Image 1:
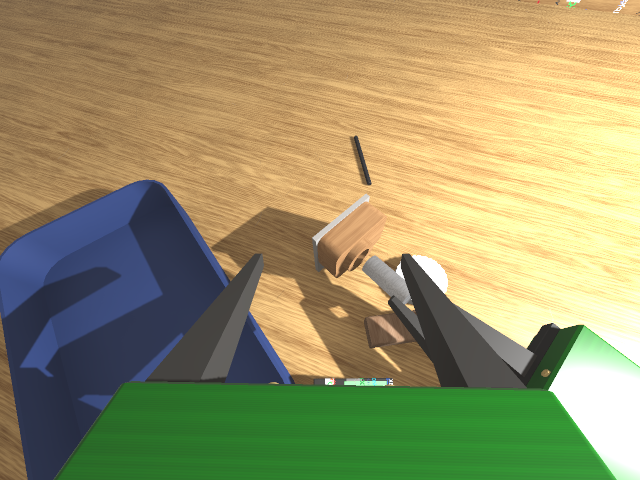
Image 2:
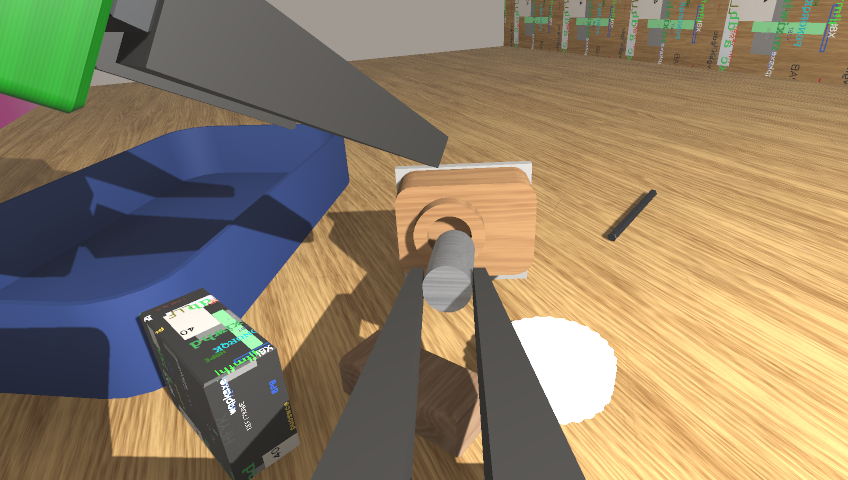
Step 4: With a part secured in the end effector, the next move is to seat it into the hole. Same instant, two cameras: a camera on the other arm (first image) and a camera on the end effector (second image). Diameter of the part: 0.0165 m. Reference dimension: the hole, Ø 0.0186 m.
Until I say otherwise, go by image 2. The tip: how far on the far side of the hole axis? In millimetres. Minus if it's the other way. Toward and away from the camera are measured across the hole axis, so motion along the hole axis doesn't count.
2
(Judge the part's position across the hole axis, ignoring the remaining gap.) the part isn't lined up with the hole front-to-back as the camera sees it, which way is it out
back, away from the camera
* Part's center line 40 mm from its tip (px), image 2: (447, 289)
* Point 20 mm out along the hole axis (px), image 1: (380, 274)
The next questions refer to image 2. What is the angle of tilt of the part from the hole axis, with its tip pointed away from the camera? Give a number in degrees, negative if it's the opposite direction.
9
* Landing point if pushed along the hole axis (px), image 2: (454, 240)
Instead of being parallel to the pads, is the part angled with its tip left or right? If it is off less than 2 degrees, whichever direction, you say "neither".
Right
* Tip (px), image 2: (454, 249)
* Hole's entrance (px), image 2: (449, 236)
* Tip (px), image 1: (369, 263)
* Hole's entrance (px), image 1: (361, 257)
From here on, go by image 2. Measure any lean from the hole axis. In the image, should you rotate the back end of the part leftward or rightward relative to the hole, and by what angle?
Rightward, 4°
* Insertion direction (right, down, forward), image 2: [0.02, -0.46, 0.89]
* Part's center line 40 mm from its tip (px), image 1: (408, 297)
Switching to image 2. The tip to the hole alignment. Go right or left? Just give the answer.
Left
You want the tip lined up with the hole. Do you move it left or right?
Left
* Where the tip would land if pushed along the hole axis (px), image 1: (362, 257)
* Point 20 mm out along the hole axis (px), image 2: (450, 259)
